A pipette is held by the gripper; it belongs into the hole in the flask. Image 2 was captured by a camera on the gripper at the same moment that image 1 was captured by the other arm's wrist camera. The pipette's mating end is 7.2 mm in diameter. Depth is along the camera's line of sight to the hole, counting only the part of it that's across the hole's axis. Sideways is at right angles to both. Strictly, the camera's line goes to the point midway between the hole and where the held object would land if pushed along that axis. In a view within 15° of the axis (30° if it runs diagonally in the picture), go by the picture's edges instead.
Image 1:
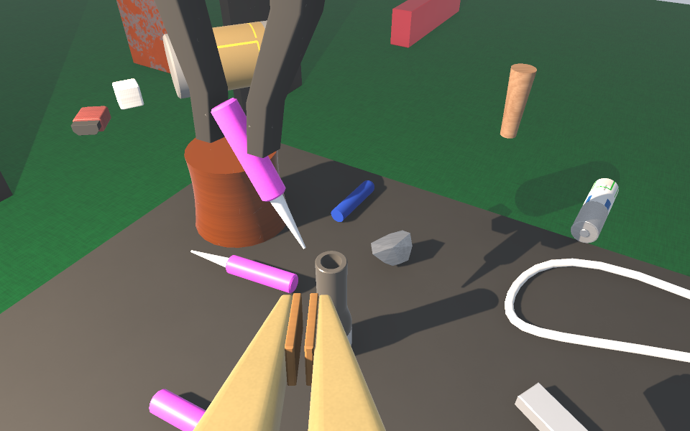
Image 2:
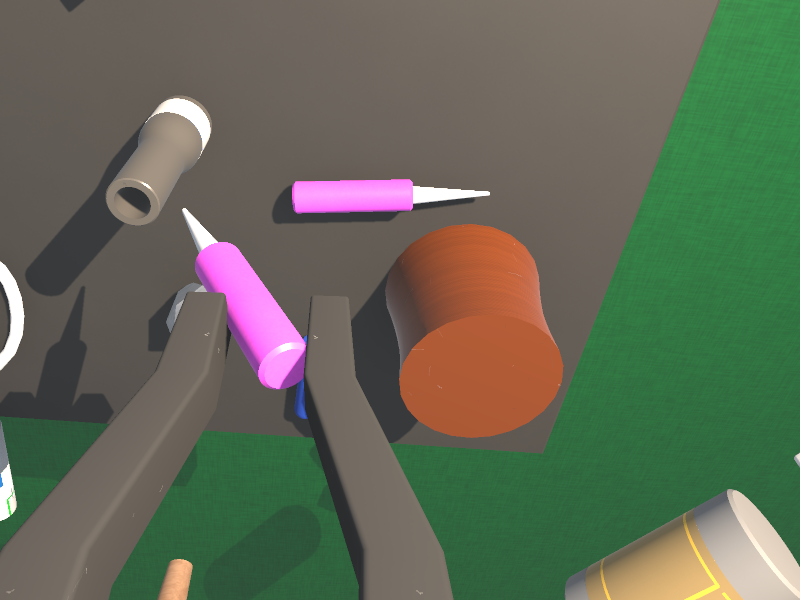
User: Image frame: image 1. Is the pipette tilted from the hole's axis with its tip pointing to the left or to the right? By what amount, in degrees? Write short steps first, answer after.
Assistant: Tip at [304, 247]
50 mm back along its center line: [255, 160]
If it were straight, that would be at [298, 162]
The difference has a component of 45.6 px to the left
At about 2.27 px/mm, that's 45.6 / 2.27 = 20.1 mm
Its rear end leans asin(20.1 / 50) = 24° that way, so its tip points to the right
So: right, 24 degrees
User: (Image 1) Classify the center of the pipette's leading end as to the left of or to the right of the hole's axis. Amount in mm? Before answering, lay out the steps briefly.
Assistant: Tip at [304, 247], hole at [331, 261]
Gap along the axis ≈ 1.8 mm
Pushed straight in, it lands at [304, 250]
Its miss has a component of 26.0 px to the left
Scale that way ≈ 2.04 px/mm
Offset = 26.0 / 2.04 = 12.7 mm
So: left, 12.7 mm
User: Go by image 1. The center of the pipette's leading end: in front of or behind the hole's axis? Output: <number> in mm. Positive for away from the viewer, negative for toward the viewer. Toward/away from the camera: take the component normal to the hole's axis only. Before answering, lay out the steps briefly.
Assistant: Image 1: tip at [304, 247], hole at [331, 261]
Image 2: tip at [184, 210], hole at [132, 203]
Let g be the gap along the axis, d the offset away from image 1's camera, and s the offset to the right in image 1
s ≈ -12.8 mm
In image 1 it looks 7.0 mm out along the axis: 0.72 g + 0.7 d + 0.03 s = 7.0
In image 2 it looks 13.0 mm across the axis (right is positive): 0.92 d - 0.4 s = 13.0
Solving: g = 1.9 mm, d = 8.6 mm
So: 8.6
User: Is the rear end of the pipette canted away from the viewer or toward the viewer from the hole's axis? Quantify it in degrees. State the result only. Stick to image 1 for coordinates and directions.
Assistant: away, 16 degrees
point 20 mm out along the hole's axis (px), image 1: [330, 230]
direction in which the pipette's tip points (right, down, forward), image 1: [0.42, 0.82, 0.39]
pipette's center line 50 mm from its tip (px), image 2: [242, 299]
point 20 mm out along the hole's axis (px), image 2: [111, 236]
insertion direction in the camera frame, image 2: [-0.03, -0.58, 0.81]
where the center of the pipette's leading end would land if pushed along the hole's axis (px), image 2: [185, 207]
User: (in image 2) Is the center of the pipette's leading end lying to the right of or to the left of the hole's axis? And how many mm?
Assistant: right, 13.5 mm
